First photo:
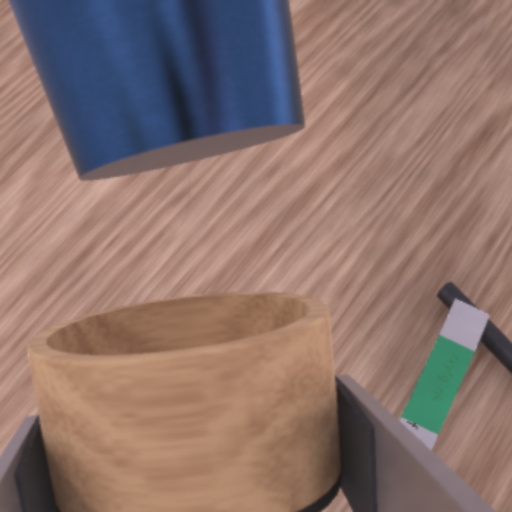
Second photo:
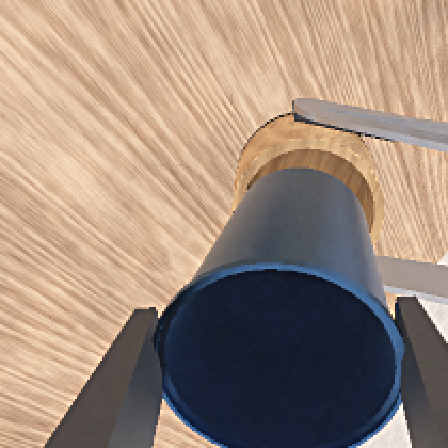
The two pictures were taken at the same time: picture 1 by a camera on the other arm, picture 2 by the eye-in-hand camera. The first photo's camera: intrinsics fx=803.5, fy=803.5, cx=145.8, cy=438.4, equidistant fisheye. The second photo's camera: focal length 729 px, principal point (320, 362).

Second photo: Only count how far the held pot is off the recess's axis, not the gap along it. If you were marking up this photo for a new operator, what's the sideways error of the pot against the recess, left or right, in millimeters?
Left, 2.4 mm
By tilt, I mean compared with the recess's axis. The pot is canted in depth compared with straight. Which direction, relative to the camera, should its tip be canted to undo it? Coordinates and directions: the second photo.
Away from the camera
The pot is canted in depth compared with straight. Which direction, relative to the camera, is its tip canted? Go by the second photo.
Toward the camera
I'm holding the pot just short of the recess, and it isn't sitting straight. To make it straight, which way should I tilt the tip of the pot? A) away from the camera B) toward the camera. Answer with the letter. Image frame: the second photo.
A
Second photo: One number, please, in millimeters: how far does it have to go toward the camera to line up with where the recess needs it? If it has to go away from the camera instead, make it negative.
-6.8 mm
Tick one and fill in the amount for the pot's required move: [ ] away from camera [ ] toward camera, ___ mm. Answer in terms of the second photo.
Away from camera, 6.8 mm
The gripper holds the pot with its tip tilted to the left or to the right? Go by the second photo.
The tip is tilted to the right.
